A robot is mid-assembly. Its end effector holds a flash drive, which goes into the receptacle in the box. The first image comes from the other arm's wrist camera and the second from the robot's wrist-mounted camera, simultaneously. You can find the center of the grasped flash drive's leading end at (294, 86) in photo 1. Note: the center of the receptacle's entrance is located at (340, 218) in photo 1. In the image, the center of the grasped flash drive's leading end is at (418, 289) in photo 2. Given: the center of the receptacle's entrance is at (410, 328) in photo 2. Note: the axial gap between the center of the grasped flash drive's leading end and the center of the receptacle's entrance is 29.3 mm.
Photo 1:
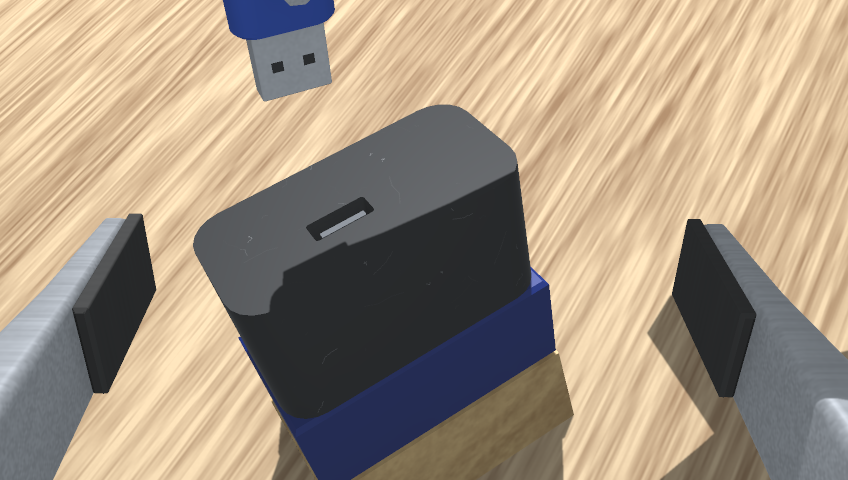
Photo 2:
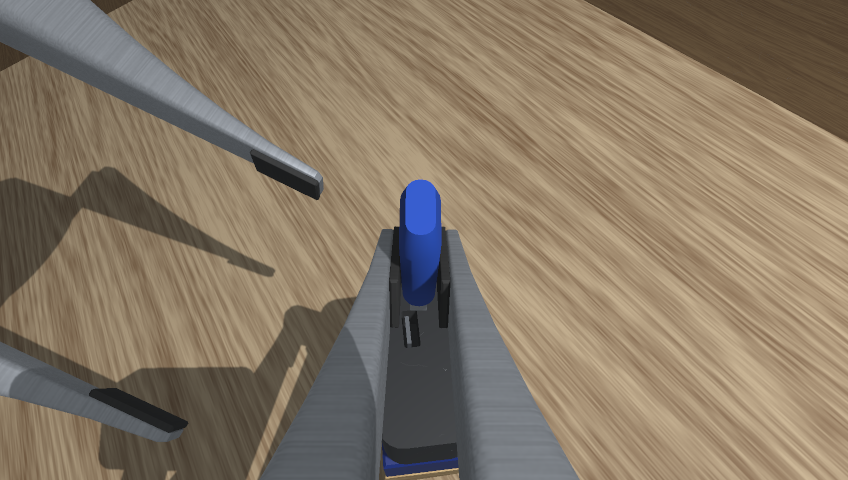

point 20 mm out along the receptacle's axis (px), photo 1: (311, 137)
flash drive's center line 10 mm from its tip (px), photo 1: (285, 32)
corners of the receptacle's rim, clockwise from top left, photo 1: (304, 226), (362, 195), (375, 210), (316, 242)
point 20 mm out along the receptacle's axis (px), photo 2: (410, 302)
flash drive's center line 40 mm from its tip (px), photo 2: (420, 225)
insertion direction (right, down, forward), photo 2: [-0.02, 0.54, 0.84]
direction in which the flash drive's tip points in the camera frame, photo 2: [-0.02, 0.42, 0.91]
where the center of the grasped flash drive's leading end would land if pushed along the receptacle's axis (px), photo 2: (417, 329)
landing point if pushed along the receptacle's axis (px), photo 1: (337, 210)

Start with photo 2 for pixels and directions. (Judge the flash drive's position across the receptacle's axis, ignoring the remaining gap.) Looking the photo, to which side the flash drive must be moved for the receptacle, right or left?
Left

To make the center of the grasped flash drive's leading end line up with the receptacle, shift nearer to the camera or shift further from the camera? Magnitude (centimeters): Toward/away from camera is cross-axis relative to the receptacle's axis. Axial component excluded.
further, 0.04 cm

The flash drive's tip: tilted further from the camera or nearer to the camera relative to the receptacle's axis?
further

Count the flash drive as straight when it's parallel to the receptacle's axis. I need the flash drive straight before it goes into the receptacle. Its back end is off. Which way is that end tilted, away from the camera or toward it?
Toward the camera.

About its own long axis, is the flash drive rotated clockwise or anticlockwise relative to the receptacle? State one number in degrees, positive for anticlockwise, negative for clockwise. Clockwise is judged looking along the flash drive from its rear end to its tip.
-6.5

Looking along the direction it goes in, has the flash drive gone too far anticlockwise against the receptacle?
No
